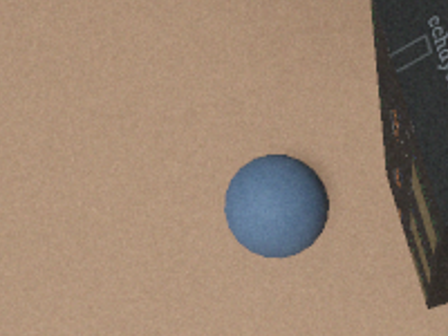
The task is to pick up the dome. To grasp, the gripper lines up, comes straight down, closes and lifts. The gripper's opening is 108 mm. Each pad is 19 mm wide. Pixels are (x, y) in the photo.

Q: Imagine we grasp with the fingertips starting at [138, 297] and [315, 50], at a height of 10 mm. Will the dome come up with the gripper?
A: No
